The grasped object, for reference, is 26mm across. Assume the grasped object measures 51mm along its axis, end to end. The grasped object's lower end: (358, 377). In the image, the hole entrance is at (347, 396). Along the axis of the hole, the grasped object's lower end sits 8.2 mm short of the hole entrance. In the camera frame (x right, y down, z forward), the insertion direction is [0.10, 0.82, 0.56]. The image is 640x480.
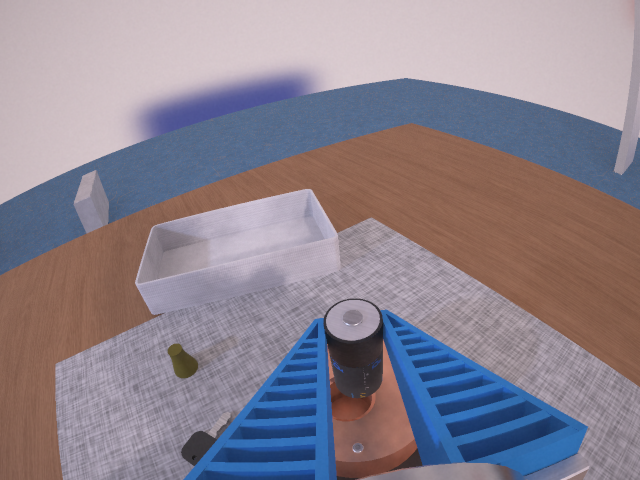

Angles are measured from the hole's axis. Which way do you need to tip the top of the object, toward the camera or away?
away
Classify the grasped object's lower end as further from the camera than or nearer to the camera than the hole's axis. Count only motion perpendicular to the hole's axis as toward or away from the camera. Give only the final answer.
Further
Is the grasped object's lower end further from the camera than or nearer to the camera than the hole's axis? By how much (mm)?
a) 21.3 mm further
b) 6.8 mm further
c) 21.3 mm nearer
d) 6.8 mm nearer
b
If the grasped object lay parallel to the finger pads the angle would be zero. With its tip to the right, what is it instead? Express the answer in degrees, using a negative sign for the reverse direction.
1
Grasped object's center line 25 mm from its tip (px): (356, 352)
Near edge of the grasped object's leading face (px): (360, 398)
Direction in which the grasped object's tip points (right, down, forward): [0.12, 0.80, 0.58]
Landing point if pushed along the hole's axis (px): (359, 385)
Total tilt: 2 degrees
